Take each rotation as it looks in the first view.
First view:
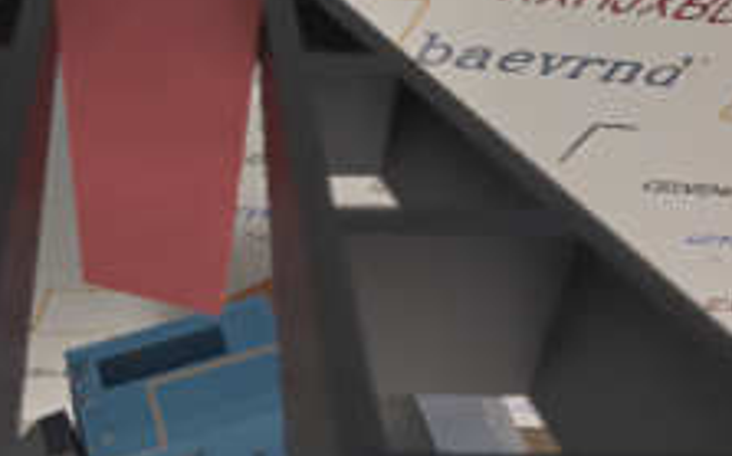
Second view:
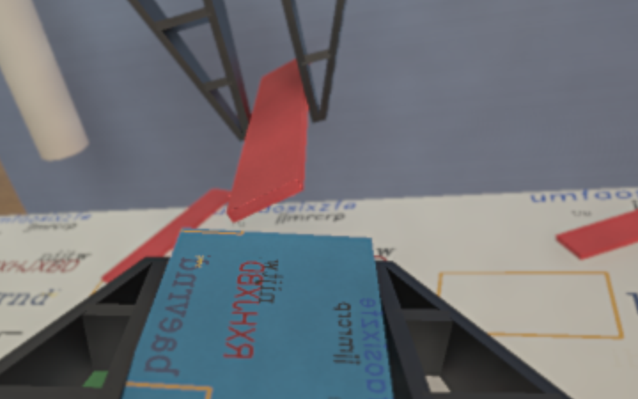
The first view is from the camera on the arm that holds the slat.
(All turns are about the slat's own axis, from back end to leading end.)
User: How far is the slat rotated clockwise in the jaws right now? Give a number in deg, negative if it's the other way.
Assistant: 14
